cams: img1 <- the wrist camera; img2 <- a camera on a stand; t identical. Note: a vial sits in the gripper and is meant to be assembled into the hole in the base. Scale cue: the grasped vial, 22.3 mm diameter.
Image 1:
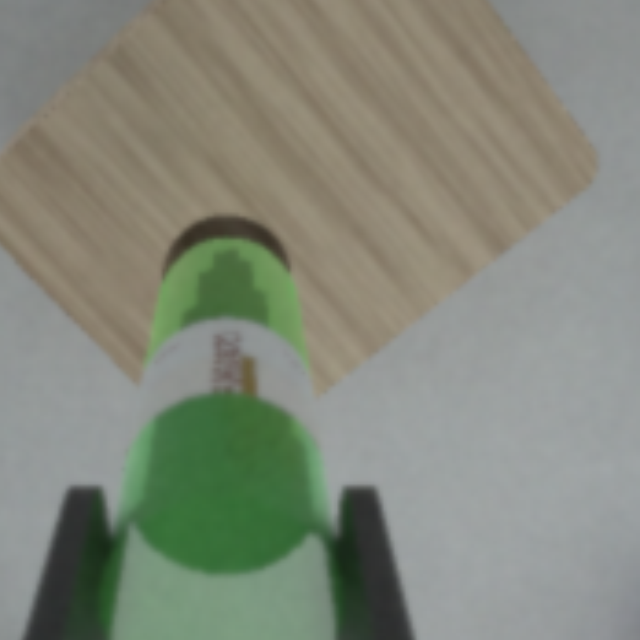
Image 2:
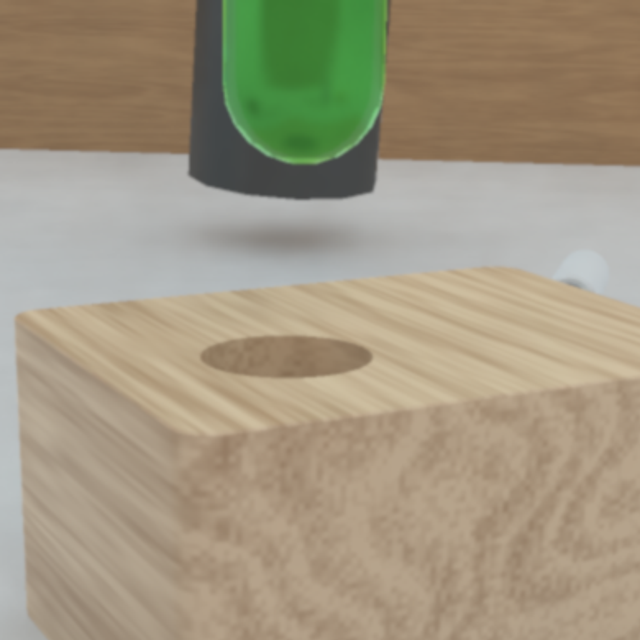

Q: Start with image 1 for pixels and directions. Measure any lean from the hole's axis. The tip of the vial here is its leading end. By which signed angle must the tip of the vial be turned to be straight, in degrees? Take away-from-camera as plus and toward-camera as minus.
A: -2°
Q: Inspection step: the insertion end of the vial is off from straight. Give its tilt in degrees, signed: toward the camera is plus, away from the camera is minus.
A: -2°
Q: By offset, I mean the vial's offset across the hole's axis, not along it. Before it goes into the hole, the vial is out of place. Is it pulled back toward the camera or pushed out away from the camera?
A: Pulled back
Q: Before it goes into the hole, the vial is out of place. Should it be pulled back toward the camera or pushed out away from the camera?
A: Pushed out
